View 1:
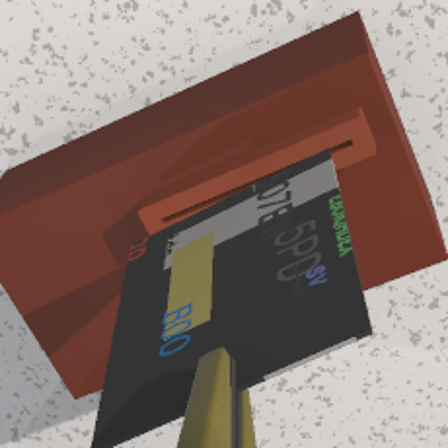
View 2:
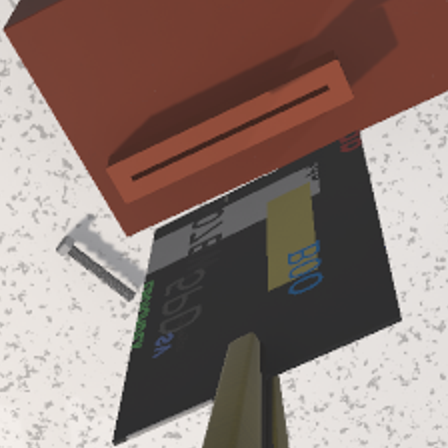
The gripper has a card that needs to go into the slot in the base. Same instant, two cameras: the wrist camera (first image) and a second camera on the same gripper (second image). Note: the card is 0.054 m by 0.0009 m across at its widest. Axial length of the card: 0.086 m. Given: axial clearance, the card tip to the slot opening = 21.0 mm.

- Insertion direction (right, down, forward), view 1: [0.06, -0.52, 0.85]
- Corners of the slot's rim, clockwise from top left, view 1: [162, 218], [348, 140], [350, 145], [165, 223]
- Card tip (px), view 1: [227, 199]
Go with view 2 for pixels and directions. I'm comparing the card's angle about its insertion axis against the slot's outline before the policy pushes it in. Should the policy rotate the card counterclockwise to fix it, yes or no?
No.
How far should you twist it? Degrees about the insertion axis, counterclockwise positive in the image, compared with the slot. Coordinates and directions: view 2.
-3
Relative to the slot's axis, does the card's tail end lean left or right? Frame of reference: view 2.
Left
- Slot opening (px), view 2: [228, 134]
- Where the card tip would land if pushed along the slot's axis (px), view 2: [251, 149]
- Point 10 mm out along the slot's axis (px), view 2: [229, 148]
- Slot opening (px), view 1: [254, 183]
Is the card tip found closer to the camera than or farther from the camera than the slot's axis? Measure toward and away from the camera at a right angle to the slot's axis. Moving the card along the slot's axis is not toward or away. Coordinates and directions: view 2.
Farther
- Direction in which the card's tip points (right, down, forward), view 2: [0.01, -0.53, 0.85]
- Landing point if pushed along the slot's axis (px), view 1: [232, 167]
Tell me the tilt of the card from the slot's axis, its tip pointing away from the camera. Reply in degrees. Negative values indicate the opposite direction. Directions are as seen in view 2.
0
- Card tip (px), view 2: [254, 181]
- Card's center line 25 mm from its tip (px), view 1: [227, 243]
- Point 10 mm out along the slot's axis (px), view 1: [252, 197]
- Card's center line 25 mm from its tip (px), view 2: [254, 227]
